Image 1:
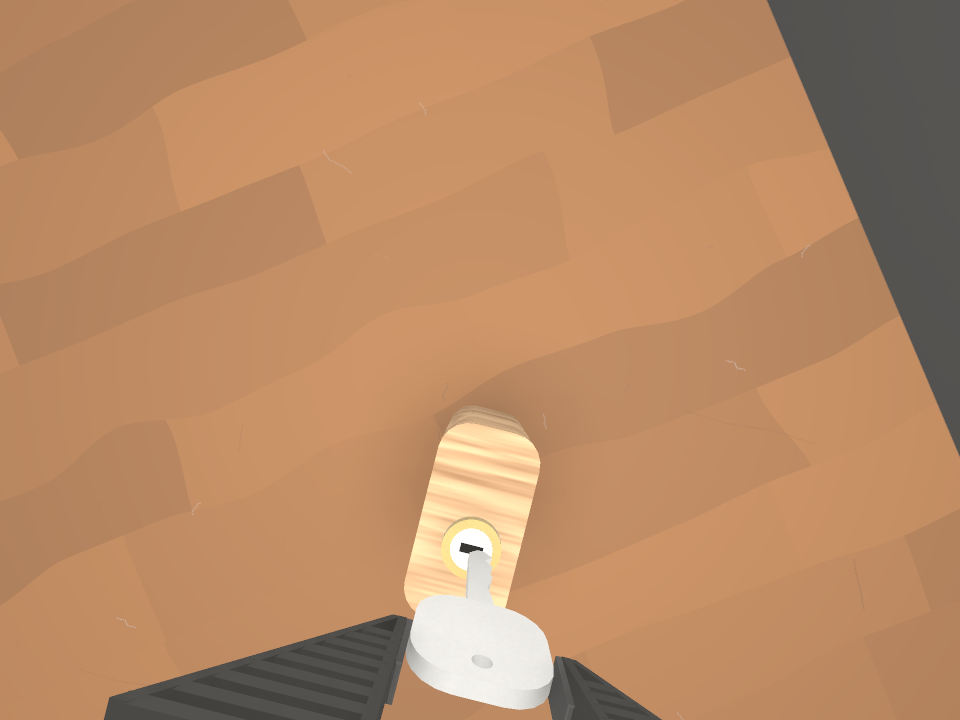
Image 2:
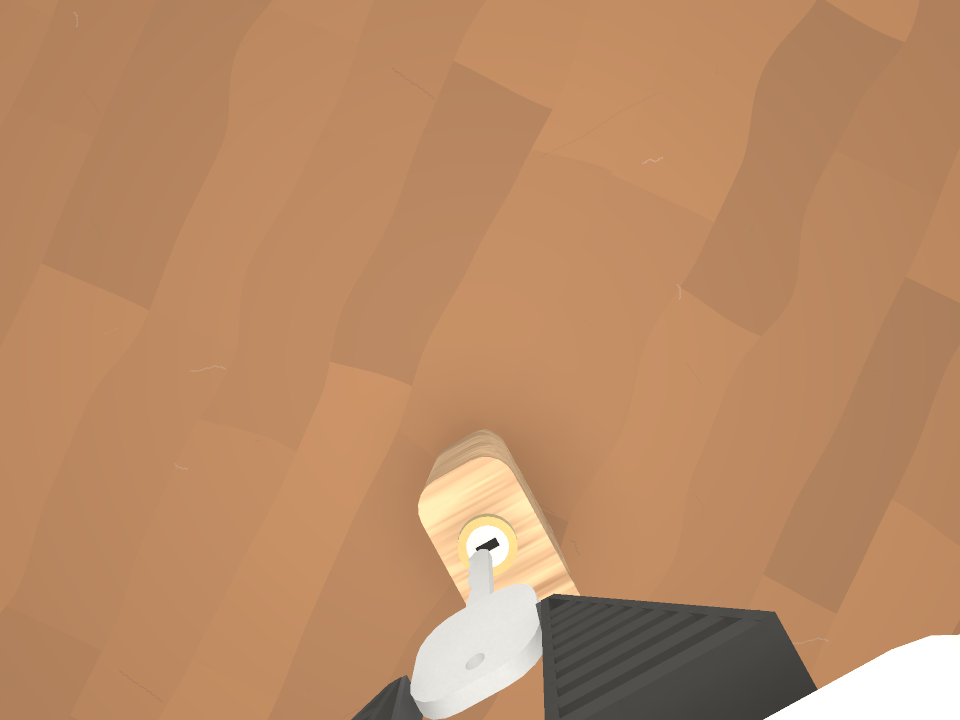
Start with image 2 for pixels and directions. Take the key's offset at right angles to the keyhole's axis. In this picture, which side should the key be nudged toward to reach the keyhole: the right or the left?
It should be nudged toward the right.

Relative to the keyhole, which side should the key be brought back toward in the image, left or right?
Right

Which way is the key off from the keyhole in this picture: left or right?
left

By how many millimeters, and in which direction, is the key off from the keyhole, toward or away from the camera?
1.2 mm away from the camera
